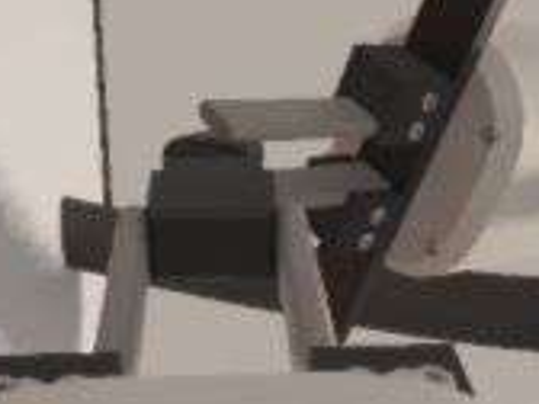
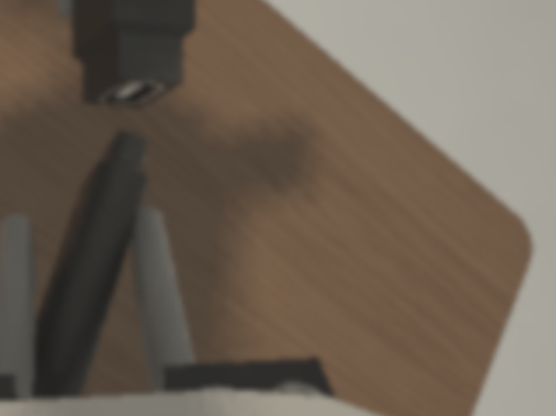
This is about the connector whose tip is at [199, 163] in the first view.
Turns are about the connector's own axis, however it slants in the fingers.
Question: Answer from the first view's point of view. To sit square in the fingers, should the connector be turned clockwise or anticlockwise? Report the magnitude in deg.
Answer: 14 deg clockwise
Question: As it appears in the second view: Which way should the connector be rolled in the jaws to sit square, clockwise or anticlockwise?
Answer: anticlockwise
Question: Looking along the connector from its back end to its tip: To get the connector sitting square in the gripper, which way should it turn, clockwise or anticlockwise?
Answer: anticlockwise
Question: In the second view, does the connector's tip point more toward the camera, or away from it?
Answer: away
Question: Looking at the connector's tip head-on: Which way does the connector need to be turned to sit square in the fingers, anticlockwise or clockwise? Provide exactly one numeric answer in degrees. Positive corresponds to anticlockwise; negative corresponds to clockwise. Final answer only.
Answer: -14
